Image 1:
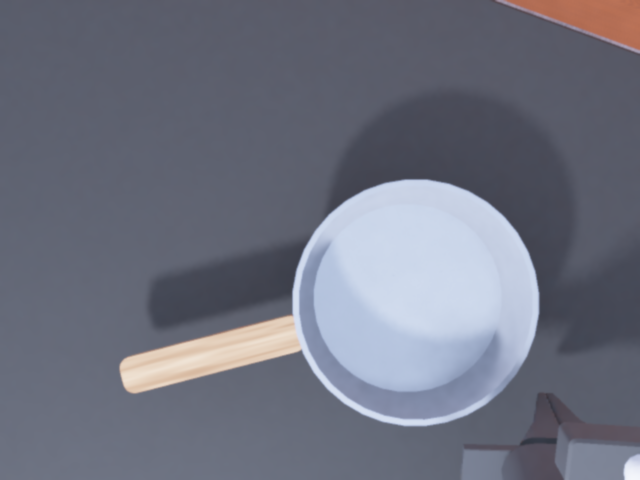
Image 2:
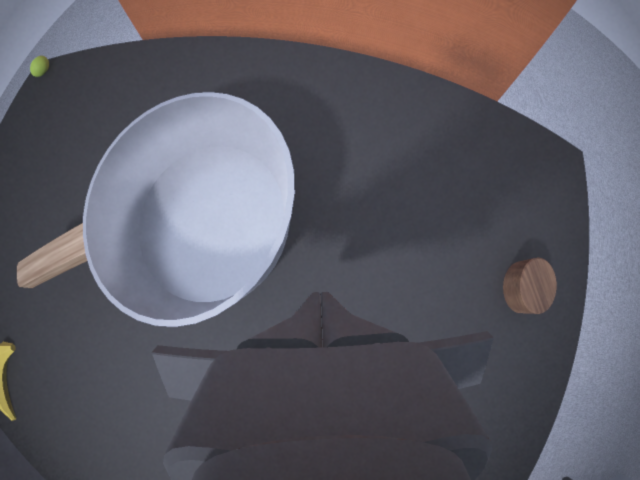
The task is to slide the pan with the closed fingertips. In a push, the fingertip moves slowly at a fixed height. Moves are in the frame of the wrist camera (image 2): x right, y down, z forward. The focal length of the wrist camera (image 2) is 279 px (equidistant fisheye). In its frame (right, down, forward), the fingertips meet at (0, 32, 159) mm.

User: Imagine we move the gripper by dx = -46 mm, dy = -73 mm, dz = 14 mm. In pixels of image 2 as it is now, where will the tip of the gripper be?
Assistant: (249, 176)

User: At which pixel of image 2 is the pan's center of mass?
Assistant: (186, 215)

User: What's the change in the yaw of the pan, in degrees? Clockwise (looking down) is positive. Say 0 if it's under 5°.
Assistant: -25

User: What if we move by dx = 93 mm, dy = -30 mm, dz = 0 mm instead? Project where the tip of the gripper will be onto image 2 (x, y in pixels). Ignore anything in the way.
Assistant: (467, 242)

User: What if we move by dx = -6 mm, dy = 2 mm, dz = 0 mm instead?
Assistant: (309, 299)
